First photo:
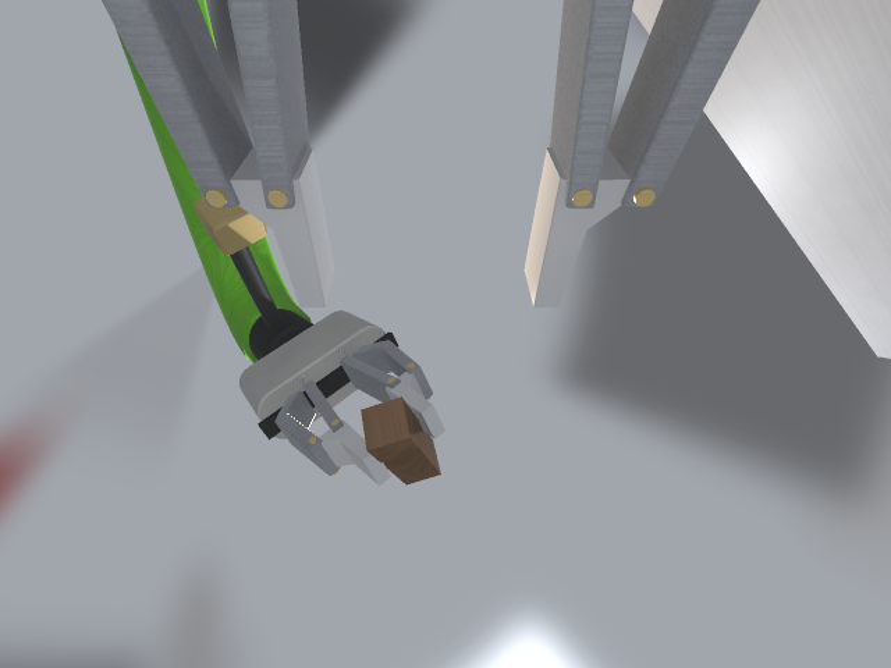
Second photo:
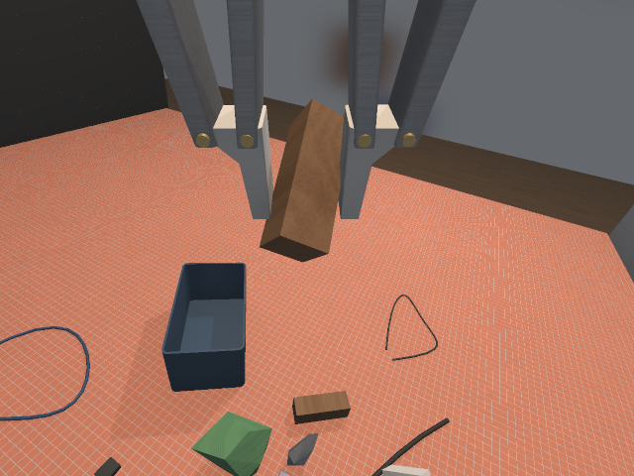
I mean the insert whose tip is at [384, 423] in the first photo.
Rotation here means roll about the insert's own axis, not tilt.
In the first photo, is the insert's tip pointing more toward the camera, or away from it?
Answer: toward

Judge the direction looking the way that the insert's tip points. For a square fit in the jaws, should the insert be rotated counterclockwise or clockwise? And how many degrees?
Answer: 29° clockwise
